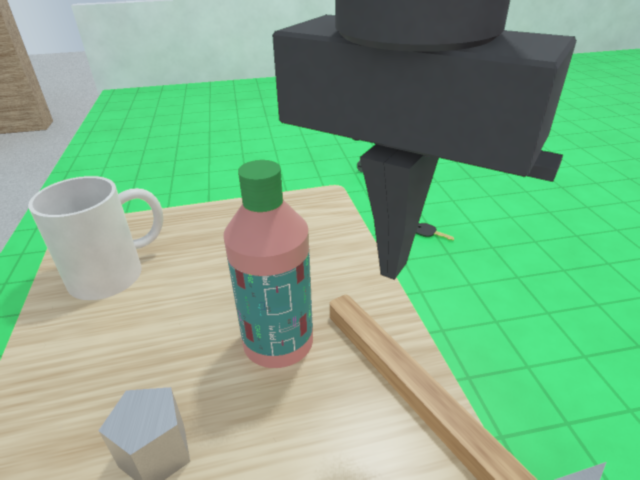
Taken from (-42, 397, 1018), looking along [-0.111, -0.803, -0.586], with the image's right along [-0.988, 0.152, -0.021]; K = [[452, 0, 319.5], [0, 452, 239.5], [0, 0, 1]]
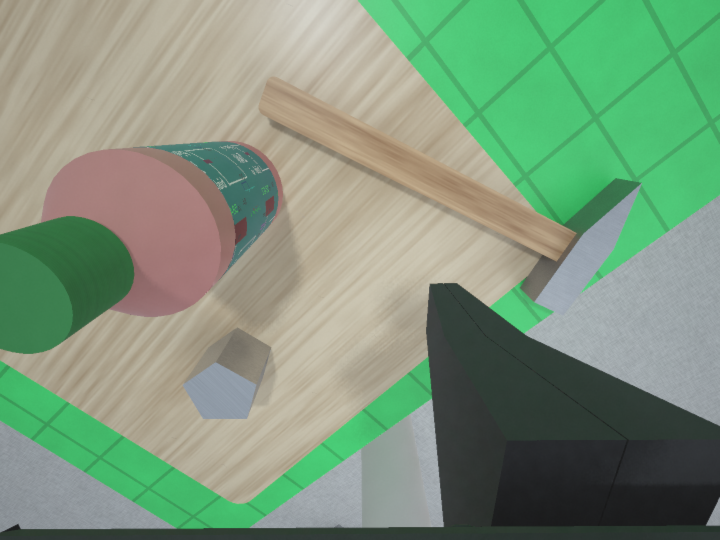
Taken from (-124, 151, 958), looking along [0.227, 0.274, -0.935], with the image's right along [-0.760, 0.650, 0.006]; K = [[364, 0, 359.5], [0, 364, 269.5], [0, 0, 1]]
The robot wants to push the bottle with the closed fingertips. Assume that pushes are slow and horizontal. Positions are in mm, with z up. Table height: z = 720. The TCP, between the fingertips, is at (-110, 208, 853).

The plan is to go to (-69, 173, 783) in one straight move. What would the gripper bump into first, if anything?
The bottle
